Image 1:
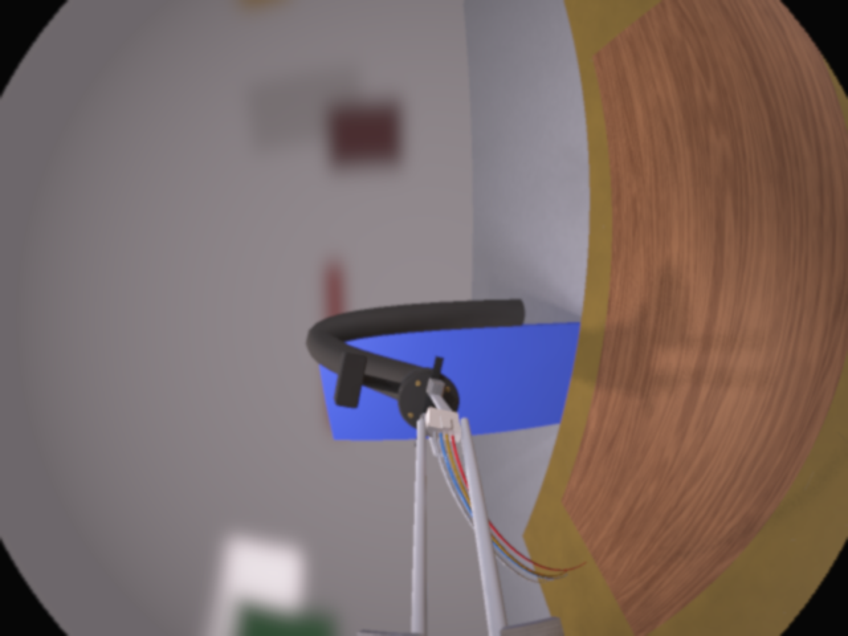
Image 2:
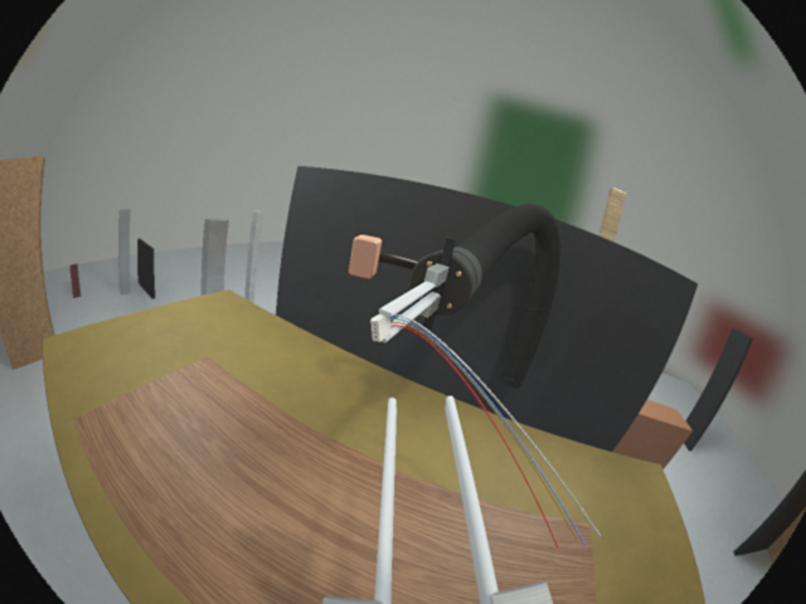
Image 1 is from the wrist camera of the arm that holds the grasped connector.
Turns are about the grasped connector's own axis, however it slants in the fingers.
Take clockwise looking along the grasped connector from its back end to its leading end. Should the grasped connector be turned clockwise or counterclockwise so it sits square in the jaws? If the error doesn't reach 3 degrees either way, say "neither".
Counterclockwise
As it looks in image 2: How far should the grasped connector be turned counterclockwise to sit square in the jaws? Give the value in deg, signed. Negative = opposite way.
-17
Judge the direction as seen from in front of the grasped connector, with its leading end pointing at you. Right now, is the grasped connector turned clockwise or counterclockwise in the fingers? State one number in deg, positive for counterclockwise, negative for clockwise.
17
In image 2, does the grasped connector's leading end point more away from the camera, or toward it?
Toward
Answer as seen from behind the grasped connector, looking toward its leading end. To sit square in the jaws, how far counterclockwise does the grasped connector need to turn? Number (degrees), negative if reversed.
17
